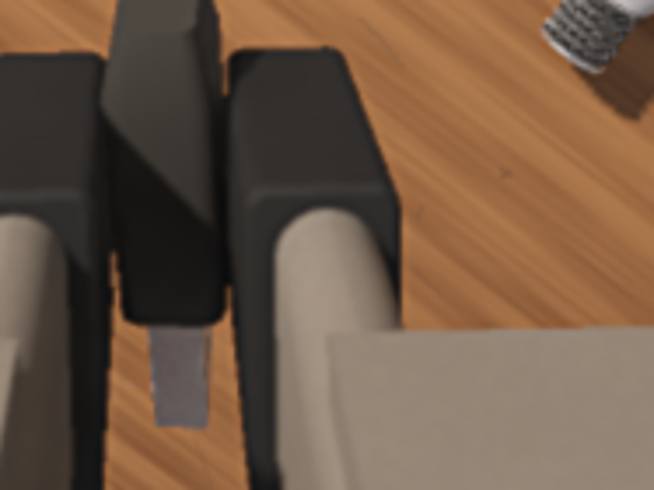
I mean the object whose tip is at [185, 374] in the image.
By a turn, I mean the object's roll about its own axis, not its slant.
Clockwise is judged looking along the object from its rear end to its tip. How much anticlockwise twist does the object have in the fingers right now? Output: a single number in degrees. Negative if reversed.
-5
